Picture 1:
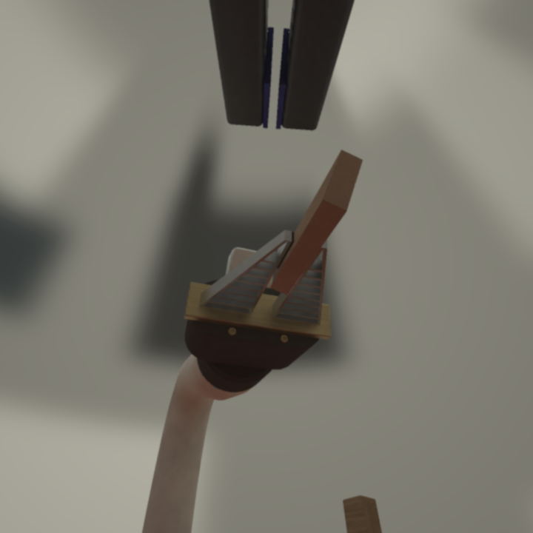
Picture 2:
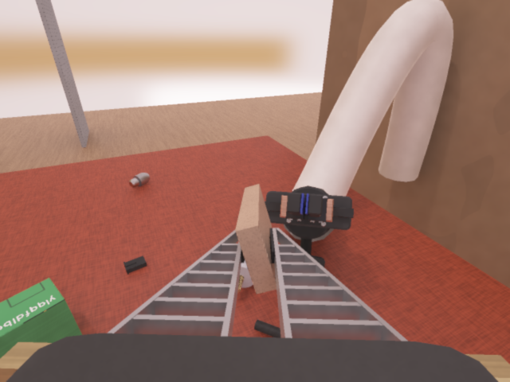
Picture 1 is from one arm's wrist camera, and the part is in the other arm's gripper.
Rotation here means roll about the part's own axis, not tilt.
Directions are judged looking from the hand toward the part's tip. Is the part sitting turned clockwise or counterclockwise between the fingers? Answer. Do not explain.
counterclockwise
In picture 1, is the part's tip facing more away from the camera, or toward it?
toward
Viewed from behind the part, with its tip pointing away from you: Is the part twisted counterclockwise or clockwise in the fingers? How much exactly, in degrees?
counterclockwise, 17°
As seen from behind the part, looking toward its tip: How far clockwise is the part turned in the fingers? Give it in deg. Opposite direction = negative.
-17
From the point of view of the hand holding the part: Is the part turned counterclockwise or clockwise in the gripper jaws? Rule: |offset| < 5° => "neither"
counterclockwise
